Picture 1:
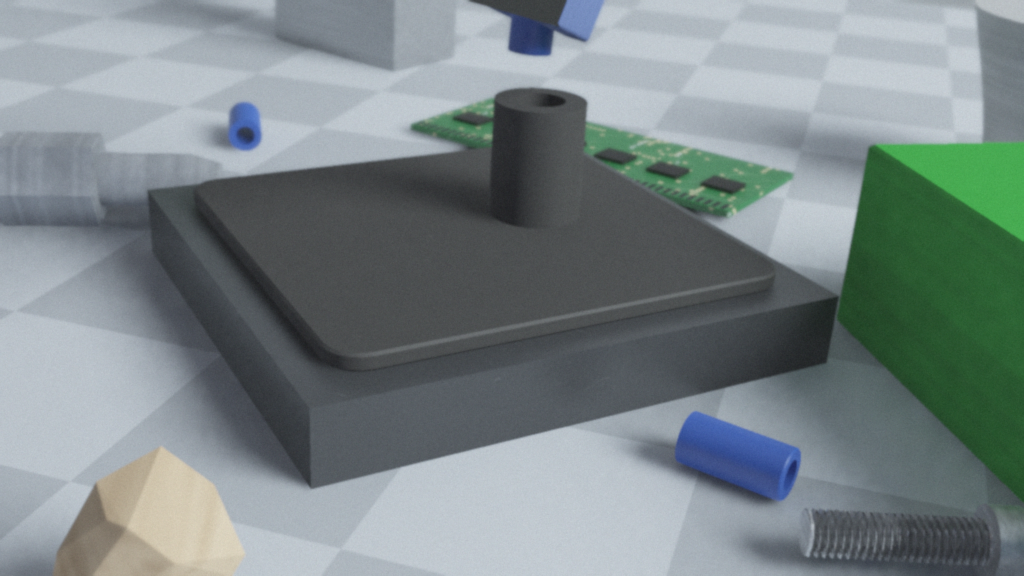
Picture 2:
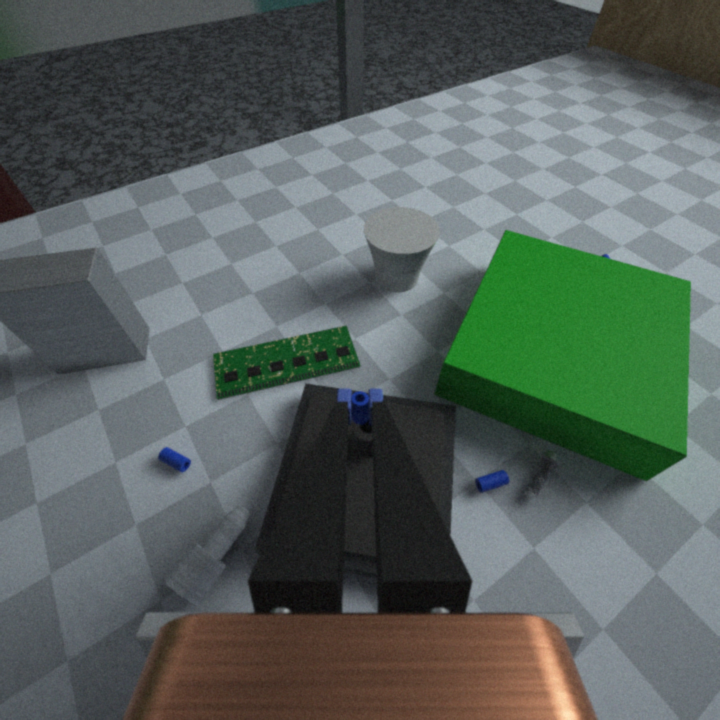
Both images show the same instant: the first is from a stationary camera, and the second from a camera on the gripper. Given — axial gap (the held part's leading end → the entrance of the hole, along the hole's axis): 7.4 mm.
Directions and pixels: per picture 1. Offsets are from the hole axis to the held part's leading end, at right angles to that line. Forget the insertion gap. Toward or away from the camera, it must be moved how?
Toward the camera

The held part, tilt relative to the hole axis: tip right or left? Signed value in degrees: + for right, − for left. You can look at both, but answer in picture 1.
-3.2

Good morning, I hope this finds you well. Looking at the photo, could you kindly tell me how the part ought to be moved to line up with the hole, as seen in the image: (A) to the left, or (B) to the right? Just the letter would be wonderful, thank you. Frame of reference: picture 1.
B

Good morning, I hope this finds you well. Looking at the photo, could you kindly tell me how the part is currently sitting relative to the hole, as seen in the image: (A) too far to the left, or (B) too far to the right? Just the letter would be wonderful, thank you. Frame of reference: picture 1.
A
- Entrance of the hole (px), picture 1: [540, 99]
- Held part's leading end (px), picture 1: [529, 51]
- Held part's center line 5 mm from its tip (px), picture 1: [533, 22]
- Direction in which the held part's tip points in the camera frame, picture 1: [-0.11, 0.92, 0.37]
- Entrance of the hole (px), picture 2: [368, 425]
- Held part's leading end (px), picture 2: [360, 417]
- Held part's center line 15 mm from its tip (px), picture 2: [359, 398]
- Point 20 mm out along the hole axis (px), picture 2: [369, 403]
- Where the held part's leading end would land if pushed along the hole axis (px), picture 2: [360, 424]
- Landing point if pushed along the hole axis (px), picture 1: [526, 94]
